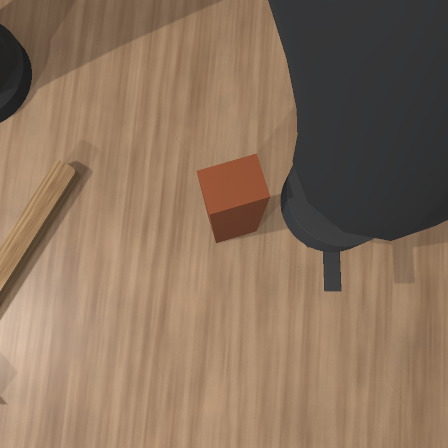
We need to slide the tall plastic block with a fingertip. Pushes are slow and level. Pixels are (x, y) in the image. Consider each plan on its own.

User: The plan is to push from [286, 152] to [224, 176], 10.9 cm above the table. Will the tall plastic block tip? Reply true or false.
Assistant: true

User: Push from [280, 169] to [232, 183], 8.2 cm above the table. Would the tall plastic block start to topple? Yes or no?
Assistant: Yes
